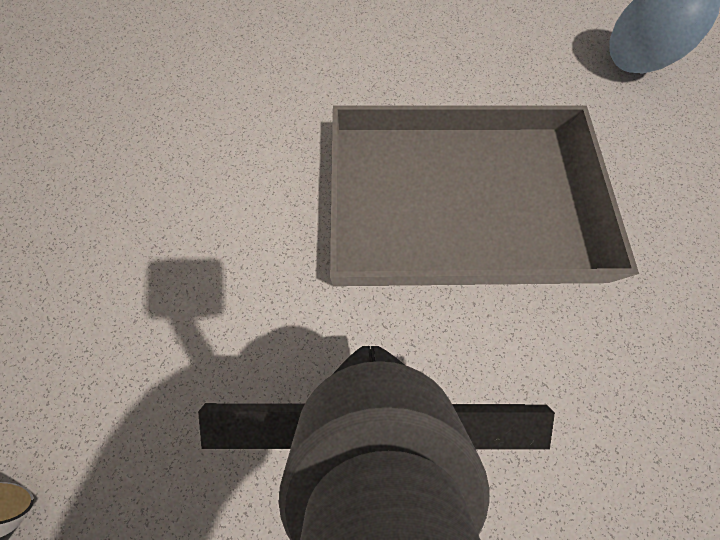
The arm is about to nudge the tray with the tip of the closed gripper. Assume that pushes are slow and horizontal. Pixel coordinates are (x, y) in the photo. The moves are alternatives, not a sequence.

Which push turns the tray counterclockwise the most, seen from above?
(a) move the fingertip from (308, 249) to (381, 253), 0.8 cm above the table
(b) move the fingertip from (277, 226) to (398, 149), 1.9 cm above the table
(a)

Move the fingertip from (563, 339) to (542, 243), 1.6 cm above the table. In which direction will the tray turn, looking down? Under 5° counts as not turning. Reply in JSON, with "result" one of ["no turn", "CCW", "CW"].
{"result": "CCW"}

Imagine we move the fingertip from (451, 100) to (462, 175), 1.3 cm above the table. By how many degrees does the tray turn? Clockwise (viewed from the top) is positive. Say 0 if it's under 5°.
0

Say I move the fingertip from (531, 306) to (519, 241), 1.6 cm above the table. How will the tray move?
It slides, and turns counterclockwise by about 10° (seen from above).

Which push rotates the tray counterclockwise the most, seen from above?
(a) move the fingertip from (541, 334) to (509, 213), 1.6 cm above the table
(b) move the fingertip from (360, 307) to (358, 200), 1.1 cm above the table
(a)

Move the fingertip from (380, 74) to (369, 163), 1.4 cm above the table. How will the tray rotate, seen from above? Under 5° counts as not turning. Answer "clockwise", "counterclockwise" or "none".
counterclockwise

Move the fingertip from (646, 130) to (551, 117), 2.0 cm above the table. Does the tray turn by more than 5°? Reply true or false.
true

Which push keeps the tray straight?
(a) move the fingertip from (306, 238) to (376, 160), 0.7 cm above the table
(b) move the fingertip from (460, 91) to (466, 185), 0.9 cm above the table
(b)

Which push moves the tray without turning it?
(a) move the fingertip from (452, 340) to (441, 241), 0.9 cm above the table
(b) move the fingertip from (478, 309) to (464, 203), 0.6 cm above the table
(b)
